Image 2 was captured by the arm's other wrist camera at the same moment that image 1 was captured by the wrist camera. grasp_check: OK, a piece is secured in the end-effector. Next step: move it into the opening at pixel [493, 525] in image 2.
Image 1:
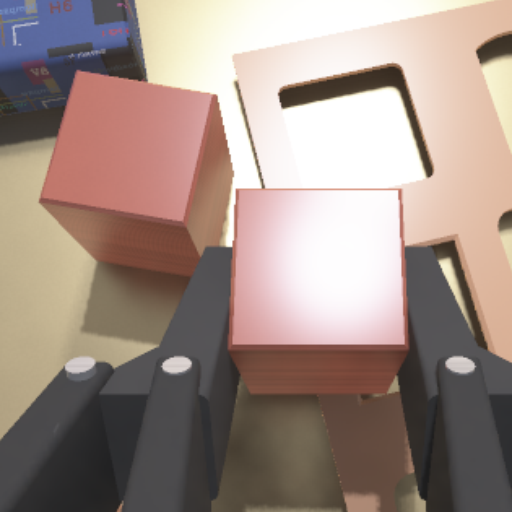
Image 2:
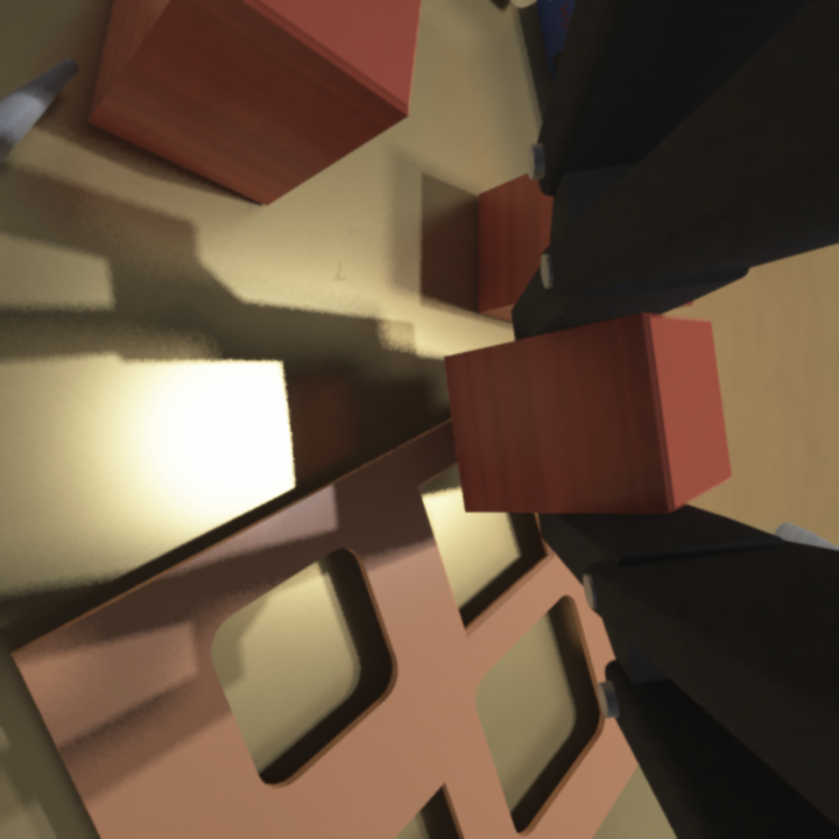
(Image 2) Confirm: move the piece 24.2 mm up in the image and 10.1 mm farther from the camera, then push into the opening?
No. That move goes the wrong way. Swing the piece's rear end 2° down in the image and 4° closer to the camera, pivoting on its leading end. Roll it 14° counterclockwise, as seen from its rear end. Shift the piece 24.2 mm down in the image and 10.1 mm farther from the camera. Then push it straight in.
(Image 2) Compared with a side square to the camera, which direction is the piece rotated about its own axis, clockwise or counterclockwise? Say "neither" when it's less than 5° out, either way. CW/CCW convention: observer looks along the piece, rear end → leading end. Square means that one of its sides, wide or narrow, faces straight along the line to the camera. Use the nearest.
neither
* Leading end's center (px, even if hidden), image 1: [318, 329]
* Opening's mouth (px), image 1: [410, 316]
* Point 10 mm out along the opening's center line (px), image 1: [416, 308]
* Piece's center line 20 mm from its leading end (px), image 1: [318, 305]
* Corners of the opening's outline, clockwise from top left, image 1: [326, 268], [454, 238], [495, 366], [362, 400]
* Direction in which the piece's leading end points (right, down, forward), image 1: [0.00, 0.31, 0.95]
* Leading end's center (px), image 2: [496, 426]
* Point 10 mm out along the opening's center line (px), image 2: [524, 528]
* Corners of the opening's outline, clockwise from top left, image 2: [422, 488], [516, 430], [551, 555], [467, 631]
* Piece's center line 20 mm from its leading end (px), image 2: [572, 418]
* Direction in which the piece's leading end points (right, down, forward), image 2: [-0.73, 0.10, 0.68]
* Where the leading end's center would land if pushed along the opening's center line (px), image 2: [467, 428]
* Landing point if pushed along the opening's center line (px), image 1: [317, 336]
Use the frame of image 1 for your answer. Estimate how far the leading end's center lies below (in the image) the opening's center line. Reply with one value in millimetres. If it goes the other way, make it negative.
5.8
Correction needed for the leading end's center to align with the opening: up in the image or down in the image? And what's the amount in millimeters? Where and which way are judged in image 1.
5.8 mm up
